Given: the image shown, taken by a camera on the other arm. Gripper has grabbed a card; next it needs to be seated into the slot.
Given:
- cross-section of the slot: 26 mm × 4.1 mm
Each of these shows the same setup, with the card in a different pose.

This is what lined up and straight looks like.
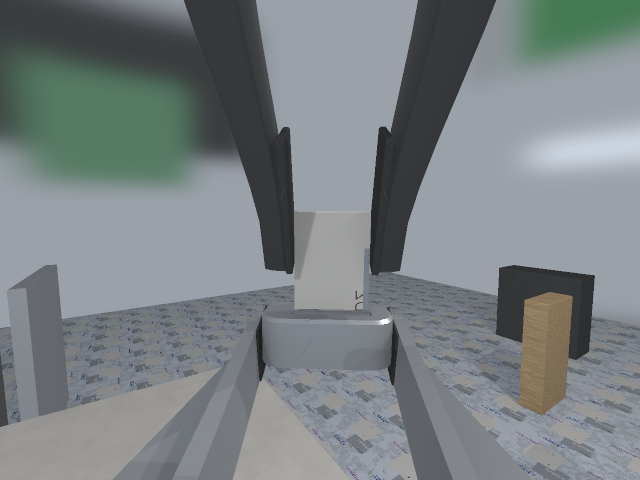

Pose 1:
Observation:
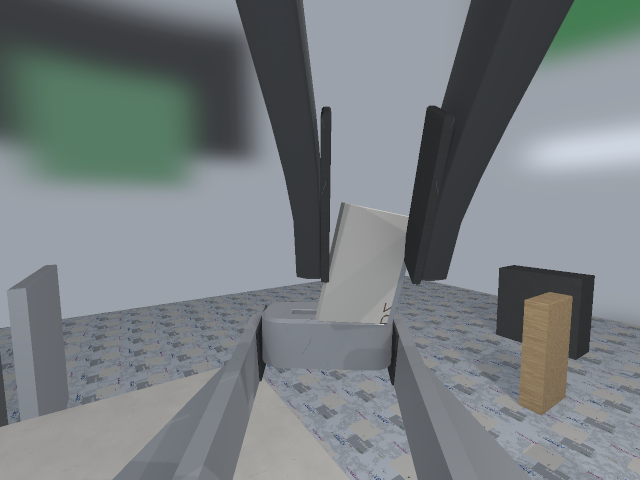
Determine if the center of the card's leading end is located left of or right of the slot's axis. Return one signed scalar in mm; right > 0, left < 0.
+7.3

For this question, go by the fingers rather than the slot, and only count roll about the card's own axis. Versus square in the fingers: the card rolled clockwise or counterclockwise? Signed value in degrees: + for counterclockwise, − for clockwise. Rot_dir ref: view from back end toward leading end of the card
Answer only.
+24

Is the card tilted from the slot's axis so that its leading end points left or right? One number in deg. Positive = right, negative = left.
-12
